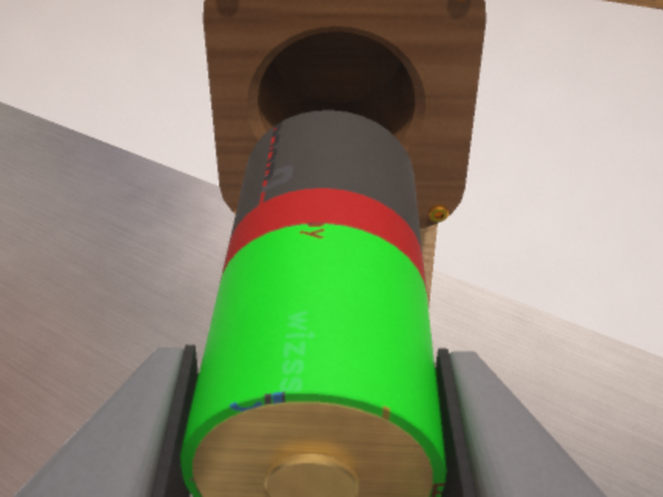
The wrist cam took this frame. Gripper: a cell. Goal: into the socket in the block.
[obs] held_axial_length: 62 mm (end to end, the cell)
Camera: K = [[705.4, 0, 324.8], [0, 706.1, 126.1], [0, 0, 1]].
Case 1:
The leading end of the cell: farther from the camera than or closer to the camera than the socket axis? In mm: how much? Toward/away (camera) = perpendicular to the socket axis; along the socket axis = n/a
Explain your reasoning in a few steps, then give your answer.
Leading end at (329, 181), socket at (336, 109)
Gap along the axis ≈ 15.6 mm
Pushed straight in, it lands at (330, 138)
Its miss has a component of 29.7 px farther from the camera
Scale that way ≈ 4.03 px/mm
Offset = 29.7 / 4.03 = 7.4 mm
So: Farther, 7.4 mm
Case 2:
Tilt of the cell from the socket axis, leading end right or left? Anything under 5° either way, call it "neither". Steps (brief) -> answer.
Leading end at (329, 181)
50 mm back along its center line: (316, 401)
If it were straight, that would be at (323, 397)
The difference has a component of 7.3 px left
At about 7.33 px/mm, that's 7.3 / 7.33 = 1.0 mm
Its back end leans asin(1.0 / 50) = 1° that way, so its leading end points right
So: neither
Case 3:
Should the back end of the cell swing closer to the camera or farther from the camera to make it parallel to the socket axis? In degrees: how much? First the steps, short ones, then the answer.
Leading end at (329, 181)
50 mm back along its center line: (316, 401)
If it were straight, that would be at (323, 397)
The difference has a component of 5.0 px farther from the camera
At about 4.79 px/mm, that's 5.0 / 4.79 = 1.0 mm
Its back end leans asin(1.0 / 50) = 1° that way, so its leading end points closer to the camera
So: Closer, 1°
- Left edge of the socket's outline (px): (256, 107)
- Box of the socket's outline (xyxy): [256, 36, 415, 173]
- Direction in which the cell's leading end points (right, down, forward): [0.04, -0.54, 0.84]
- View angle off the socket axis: 30°
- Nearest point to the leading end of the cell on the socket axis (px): (335, 149)
